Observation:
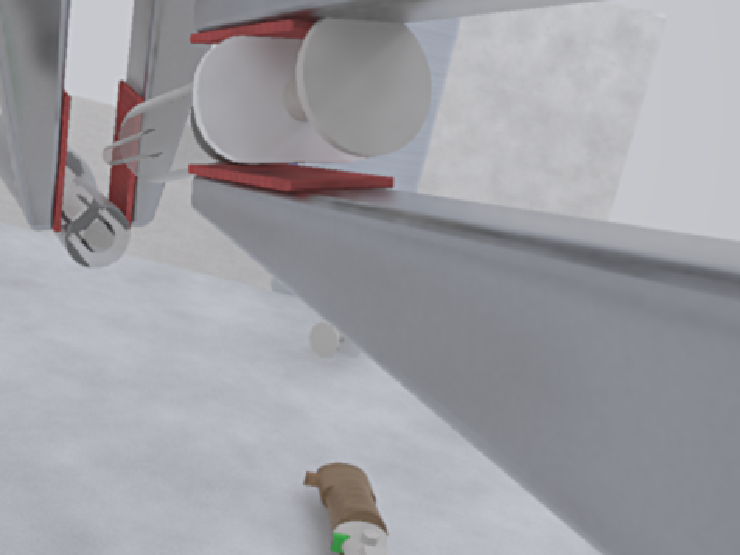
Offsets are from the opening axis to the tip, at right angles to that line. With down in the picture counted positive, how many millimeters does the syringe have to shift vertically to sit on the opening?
18.2 mm
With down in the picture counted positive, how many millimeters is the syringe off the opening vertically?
-18.2 mm
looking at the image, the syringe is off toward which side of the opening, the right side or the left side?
the right side
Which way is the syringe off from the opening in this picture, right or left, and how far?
Right, 1.5 mm
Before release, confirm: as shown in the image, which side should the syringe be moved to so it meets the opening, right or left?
Left
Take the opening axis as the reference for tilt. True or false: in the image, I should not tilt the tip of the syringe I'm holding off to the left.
True
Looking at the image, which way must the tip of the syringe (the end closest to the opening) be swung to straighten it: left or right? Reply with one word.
right
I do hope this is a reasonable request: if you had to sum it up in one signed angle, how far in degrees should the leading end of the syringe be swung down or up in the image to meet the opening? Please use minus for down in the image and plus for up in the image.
+17°
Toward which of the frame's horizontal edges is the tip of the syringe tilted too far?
Toward the bottom edge
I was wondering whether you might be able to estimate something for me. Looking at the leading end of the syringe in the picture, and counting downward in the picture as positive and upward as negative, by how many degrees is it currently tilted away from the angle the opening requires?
+17°
